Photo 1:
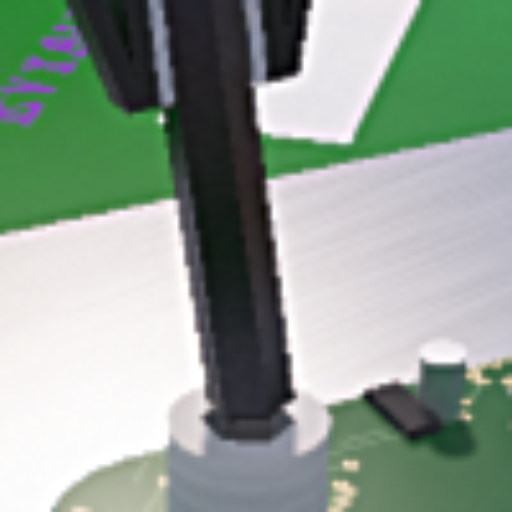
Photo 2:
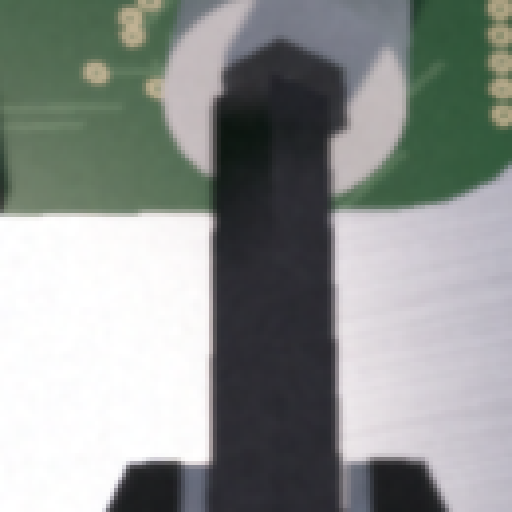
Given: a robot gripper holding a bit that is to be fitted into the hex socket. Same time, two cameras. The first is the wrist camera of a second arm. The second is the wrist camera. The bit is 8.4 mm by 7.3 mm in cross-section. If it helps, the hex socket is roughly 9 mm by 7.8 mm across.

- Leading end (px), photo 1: (252, 406)
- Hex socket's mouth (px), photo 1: (247, 419)
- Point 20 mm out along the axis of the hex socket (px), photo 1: (249, 223)
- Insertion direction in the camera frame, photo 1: [-0.04, 0.82, 0.57]
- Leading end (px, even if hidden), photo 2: (270, 116)
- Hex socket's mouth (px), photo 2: (284, 99)
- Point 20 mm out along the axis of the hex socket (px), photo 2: (262, 281)
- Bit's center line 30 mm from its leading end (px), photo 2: (274, 486)
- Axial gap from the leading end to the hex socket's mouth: 0.8 mm
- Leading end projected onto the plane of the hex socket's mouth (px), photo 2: (271, 110)
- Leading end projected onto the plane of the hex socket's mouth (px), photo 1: (252, 414)
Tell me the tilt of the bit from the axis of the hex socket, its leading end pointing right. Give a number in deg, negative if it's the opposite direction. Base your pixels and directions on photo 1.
8
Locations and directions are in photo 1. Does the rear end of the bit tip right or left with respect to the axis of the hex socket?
Left
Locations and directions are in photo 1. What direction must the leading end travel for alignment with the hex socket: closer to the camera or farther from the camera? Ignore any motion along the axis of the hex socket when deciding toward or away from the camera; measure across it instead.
Closer
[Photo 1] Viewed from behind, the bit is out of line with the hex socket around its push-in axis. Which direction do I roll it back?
Counterclockwise
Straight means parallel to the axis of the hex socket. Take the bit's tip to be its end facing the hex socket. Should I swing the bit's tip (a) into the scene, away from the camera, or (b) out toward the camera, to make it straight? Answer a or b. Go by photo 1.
a
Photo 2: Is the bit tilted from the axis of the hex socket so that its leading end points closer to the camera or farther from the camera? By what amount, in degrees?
Closer, 10°
